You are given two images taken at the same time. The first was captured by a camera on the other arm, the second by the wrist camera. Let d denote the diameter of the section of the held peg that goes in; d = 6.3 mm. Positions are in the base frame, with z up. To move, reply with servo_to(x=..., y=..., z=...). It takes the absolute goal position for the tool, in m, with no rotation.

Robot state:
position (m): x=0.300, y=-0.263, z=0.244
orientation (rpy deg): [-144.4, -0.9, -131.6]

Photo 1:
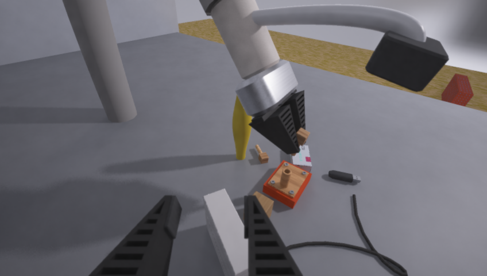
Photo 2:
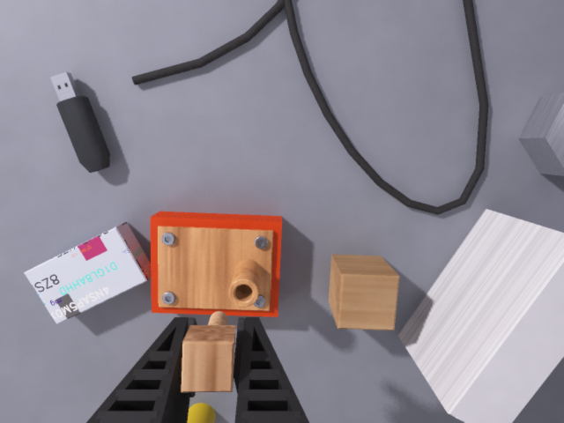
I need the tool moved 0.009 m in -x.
servo_to(x=0.291, y=-0.263, z=0.244)
